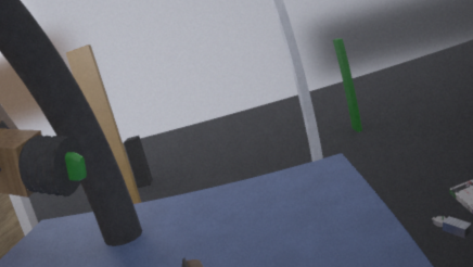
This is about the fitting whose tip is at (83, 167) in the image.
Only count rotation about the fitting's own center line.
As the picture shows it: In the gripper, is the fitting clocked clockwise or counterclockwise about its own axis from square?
counterclockwise
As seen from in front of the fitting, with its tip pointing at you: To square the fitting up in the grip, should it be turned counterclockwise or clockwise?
clockwise
